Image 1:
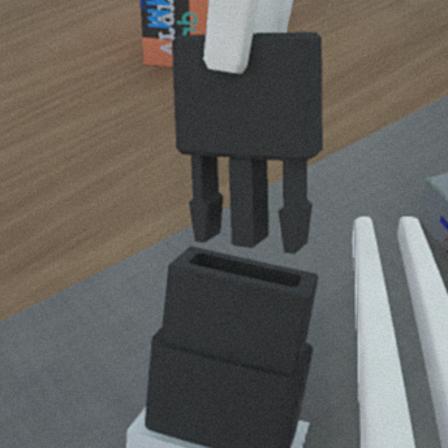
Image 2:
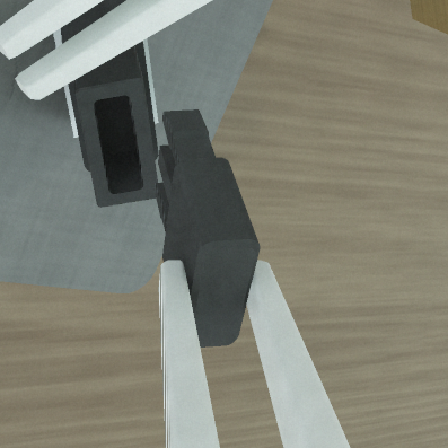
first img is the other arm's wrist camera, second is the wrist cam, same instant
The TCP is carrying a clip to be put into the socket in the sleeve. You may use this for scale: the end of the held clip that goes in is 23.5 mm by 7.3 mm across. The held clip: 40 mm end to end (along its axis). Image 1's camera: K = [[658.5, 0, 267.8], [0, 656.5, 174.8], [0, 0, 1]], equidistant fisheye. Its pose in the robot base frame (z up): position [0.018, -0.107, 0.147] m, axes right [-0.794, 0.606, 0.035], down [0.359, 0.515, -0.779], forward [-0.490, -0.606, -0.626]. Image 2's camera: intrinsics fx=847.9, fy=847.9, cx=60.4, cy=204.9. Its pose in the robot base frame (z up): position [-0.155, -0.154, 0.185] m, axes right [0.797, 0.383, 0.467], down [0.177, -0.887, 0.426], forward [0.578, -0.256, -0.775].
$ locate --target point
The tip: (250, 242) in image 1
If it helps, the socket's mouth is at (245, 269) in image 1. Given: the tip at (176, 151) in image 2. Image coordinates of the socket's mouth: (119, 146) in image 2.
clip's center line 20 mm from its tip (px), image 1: (247, 140)
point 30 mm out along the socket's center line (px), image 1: (265, 133)
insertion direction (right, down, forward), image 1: [-0.15, 0.96, 0.22]
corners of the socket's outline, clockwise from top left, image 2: (92, 101), (130, 94), (144, 189), (109, 195)
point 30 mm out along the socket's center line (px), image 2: (133, 226)
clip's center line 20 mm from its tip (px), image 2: (196, 219)
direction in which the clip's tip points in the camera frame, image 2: [-0.09, -0.68, 0.73]
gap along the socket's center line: 10 mm
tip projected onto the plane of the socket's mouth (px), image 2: (169, 127)
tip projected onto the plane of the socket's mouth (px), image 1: (243, 290)
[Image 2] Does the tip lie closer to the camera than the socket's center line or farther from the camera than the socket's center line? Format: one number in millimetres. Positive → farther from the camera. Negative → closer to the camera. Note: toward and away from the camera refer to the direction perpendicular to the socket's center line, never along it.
-2
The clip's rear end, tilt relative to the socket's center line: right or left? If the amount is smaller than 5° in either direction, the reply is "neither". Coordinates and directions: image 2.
neither
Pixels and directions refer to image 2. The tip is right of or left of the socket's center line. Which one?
right
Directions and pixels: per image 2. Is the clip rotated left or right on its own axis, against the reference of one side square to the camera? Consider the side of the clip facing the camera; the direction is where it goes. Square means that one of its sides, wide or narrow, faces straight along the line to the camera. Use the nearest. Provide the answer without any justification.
right
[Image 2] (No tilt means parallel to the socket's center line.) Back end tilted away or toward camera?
away
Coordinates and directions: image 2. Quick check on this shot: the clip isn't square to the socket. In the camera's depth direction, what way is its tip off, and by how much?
Toward the camera, 10°
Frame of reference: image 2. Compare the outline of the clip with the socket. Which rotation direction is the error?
Clockwise
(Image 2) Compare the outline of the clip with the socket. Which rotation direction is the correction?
Counterclockwise
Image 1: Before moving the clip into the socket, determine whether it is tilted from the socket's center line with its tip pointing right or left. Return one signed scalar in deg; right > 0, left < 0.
10
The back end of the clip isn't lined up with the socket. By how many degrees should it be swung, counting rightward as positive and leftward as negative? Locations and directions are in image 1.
+10°
